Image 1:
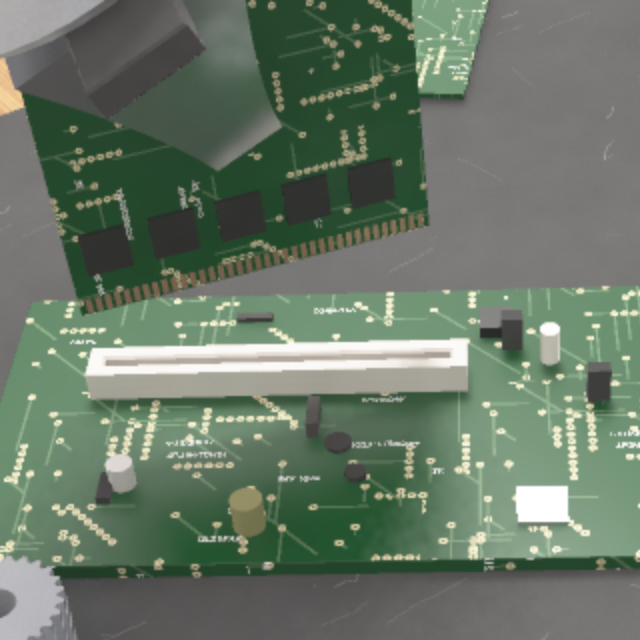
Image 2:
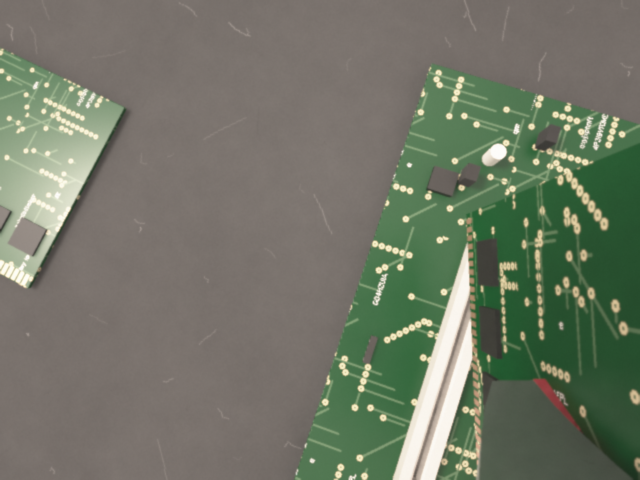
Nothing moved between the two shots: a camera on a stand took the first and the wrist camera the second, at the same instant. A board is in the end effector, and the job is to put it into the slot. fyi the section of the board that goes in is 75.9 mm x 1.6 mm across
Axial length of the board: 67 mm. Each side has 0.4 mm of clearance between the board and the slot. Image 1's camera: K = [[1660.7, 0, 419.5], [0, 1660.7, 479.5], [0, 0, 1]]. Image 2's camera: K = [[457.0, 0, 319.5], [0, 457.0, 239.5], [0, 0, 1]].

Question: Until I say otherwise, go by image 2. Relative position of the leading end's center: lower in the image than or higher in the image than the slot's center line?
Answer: lower
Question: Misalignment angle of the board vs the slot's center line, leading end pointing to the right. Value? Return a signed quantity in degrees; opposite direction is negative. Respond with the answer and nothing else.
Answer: -2
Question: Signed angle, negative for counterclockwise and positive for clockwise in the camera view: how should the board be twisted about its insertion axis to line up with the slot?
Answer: 20°
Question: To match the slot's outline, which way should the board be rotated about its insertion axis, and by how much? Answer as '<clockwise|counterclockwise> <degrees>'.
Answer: clockwise 20
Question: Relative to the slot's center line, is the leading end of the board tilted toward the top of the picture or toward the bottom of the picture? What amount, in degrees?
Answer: 2 degrees up
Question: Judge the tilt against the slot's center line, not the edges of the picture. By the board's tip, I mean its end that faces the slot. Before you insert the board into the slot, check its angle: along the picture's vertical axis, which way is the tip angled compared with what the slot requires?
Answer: Up
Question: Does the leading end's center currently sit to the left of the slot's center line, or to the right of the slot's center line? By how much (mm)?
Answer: 0.9 mm left
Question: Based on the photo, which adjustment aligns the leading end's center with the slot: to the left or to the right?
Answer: right
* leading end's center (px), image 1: (258,268)
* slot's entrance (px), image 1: (276,357)
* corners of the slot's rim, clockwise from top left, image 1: (109,357), (446,349), (446,356), (108,364)
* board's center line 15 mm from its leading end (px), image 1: (248,210)
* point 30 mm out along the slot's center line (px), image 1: (261,244)
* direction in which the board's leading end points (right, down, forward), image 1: [0.07, 0.71, 0.71]
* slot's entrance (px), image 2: (455,353)
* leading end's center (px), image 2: (476,374)
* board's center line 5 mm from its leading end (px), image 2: (483,379)
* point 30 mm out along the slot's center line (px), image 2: (488,374)
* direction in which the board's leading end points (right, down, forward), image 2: [0.03, 0.06, 1.00]
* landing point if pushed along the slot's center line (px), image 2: (452,358)
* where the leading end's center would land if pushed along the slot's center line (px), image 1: (270,355)
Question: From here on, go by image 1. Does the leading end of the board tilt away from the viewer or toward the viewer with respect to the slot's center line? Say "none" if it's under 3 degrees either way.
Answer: none
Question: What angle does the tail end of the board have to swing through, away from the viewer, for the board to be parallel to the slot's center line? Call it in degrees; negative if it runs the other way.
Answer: 2
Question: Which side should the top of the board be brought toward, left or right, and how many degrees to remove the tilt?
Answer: Right, 2°
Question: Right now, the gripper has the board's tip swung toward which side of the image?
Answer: Right
